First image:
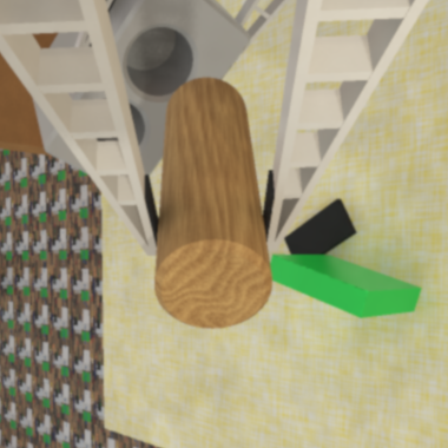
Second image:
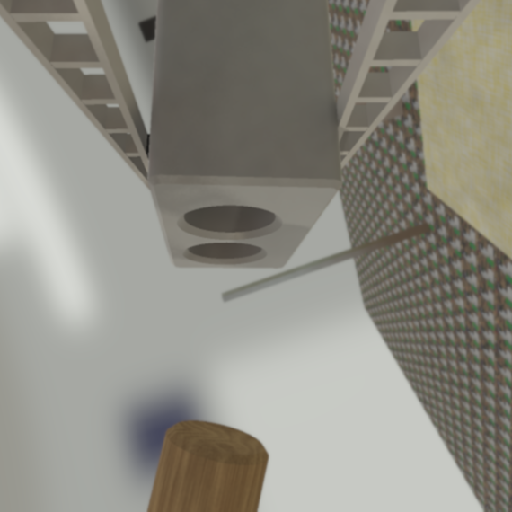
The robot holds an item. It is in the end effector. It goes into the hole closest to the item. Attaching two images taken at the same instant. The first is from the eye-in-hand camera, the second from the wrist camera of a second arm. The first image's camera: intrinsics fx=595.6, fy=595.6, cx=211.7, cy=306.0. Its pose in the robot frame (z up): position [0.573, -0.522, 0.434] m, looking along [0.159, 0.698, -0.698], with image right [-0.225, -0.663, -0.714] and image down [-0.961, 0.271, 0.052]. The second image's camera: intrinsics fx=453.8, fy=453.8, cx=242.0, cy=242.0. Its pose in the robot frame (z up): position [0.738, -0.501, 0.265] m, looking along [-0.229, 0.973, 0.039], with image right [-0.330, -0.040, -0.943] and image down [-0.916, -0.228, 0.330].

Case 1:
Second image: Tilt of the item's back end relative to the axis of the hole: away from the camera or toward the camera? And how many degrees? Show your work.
Tip at (219, 436)
10 mm back along its center line: (210, 476)
If it were straight, that would be at (218, 479)
The difference has a component of 1.3 px away from the camera
At about 0.83 px/mm, that's 1.3 / 0.83 = 1.6 mm
Its back end leans asin(1.6 / 10) = 9° that way, so its tip points toward the camera
Answer: Away, 9°
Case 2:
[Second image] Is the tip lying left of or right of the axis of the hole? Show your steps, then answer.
Tip at (219, 436), hole at (229, 224)
Gap along the axis ≈ 59.6 mm
Pushed straight in, it lands at (220, 218)
Its miss has a component of 9.8 px left
Scale that way ≈ 3.32 px/mm
Offset = 9.8 / 3.32 = 3.0 mm
Answer: Left
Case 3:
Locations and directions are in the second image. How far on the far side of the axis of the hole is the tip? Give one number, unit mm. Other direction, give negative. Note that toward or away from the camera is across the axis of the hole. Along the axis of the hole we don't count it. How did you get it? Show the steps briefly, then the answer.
The second image: tip at (219, 436), hole at (229, 224)
The first image: tip at (206, 115), hole at (161, 64)
Let g be the gap along the axis, d the offset away from the second image's camera, and s the offset to the right in the second image
s ≈ -3.0 mm
In the second image it looks 54.7 mm out along the axis: 0.95 g + 0.33 d = 54.7
In the first image it looks 3.6 mm across the axis (right is positive): -0.92 d + 0.39 s = 3.6
Solving: g = 59.4 mm, d = -5.2 mm
Answer: -5.2
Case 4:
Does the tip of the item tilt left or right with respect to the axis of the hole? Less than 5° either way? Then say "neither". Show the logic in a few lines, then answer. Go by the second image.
Tip at (219, 436)
10 mm back along its center line: (210, 476)
If it were straight, that would be at (218, 479)
The difference has a component of 9.0 px left
At about 3.95 px/mm, that's 9.0 / 3.95 = 2.3 mm
Its back end leans asin(2.3 / 10) = 13° that way, so its tip points right
Answer: Right
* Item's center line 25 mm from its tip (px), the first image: (207, 152)
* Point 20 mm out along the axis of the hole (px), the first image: (174, 84)
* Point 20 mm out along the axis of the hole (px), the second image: (230, 288)
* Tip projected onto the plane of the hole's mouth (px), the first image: (162, 49)
